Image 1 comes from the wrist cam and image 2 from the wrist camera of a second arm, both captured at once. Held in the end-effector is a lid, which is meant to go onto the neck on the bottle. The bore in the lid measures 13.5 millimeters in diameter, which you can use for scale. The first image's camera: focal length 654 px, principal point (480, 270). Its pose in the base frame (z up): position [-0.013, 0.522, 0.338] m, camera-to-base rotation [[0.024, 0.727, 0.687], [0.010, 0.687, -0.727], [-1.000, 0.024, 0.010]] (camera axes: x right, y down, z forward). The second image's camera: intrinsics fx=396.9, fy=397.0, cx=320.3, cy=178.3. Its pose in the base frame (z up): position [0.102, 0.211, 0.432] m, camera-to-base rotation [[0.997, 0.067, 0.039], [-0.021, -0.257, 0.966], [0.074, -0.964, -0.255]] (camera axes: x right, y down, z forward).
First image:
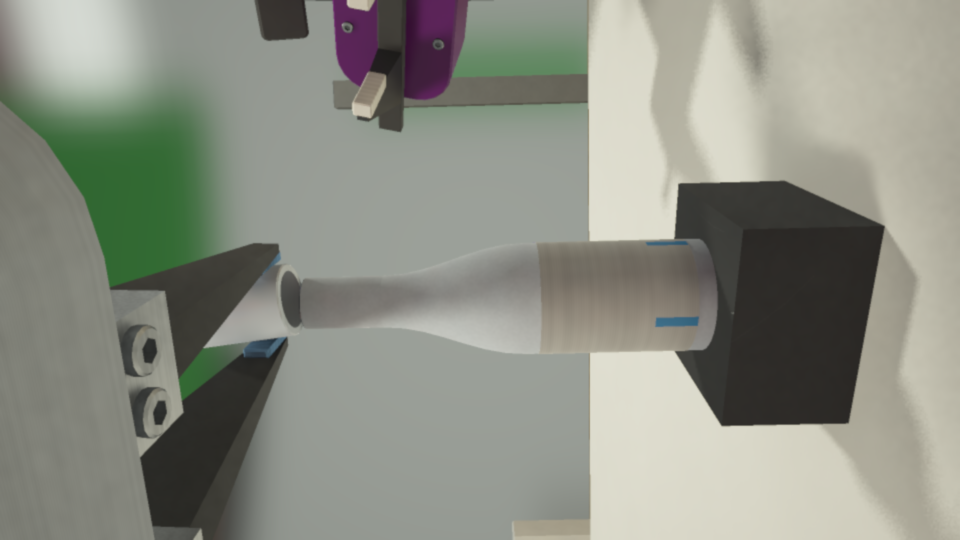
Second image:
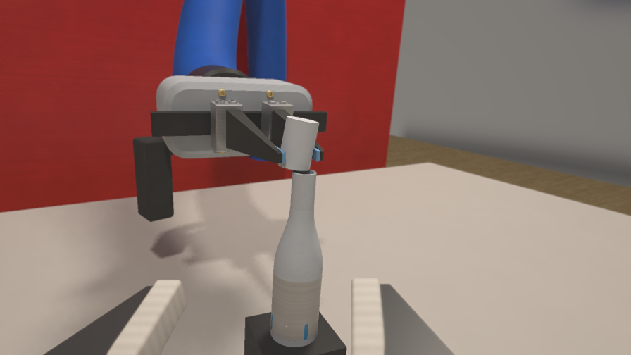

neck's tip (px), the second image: (304, 171)
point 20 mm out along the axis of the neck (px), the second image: (307, 133)
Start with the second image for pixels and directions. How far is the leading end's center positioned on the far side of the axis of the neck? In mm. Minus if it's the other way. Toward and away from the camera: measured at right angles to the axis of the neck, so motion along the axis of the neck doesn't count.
4.4
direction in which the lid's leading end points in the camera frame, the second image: [-0.21, 0.95, 0.22]
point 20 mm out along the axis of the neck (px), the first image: (224, 305)
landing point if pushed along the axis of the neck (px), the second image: (293, 169)
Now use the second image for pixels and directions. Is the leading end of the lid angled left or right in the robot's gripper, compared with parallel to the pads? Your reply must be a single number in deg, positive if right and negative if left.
-9
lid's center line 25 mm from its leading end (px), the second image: (302, 120)
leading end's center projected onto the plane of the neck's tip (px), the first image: (297, 299)
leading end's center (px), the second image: (293, 166)
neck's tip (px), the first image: (306, 303)
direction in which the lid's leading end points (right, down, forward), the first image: [0.99, -0.14, -0.08]
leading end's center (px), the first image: (292, 299)
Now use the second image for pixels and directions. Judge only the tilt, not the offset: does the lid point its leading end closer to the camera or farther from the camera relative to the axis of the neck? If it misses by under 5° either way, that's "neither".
neither
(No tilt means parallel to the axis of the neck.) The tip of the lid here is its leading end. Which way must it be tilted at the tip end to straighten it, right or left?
right
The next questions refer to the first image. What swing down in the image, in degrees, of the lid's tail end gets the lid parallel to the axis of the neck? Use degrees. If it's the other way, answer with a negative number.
-7
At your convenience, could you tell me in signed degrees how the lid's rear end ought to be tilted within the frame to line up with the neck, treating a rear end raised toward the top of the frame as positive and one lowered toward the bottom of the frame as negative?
+7°
